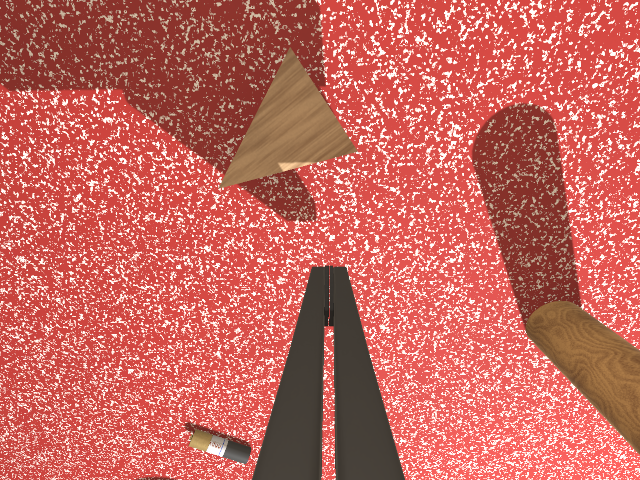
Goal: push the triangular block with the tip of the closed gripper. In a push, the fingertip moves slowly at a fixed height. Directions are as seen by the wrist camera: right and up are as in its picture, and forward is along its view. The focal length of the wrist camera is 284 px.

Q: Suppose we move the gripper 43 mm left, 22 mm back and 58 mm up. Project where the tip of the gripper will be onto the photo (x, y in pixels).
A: (218, 126)

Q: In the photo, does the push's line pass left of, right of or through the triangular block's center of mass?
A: Left of it

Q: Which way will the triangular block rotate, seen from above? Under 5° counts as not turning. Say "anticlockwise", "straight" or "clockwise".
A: clockwise

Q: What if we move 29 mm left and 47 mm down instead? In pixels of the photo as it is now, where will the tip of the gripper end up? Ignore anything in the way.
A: (266, 376)

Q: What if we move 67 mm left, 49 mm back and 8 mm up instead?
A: (98, 266)

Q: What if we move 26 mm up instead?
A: (329, 216)

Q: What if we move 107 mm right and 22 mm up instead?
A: (562, 225)

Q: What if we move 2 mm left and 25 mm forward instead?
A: (324, 267)
